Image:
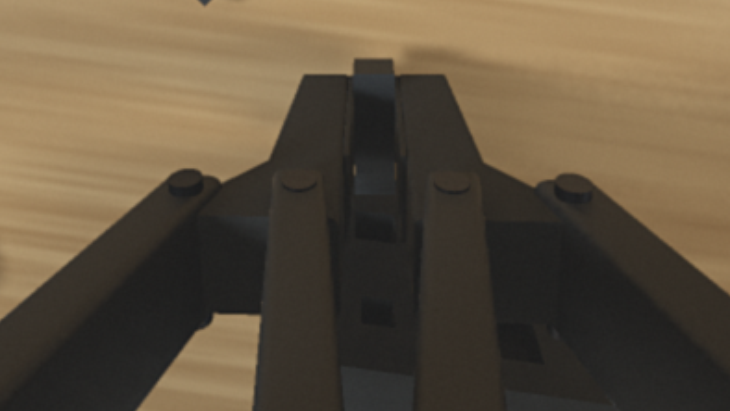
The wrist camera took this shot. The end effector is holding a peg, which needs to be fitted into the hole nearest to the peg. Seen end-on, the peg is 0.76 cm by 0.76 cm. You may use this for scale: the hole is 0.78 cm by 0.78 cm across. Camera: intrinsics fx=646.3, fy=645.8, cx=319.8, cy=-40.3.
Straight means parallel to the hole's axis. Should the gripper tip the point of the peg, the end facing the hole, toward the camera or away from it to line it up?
Away from it
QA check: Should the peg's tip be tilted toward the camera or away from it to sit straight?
The tip should be tilted 3° away from the camera.
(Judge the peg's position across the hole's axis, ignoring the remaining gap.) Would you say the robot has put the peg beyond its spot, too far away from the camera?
Yes
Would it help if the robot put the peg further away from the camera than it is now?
No
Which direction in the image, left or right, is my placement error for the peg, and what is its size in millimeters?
Left, 1.4 mm
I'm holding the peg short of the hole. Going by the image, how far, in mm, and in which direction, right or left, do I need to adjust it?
1.4 mm, right
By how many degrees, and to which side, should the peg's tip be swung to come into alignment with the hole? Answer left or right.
9 degrees, left
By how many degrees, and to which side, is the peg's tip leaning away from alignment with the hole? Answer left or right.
9 degrees, right
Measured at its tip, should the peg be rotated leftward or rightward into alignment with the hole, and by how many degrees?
Leftward, 9°
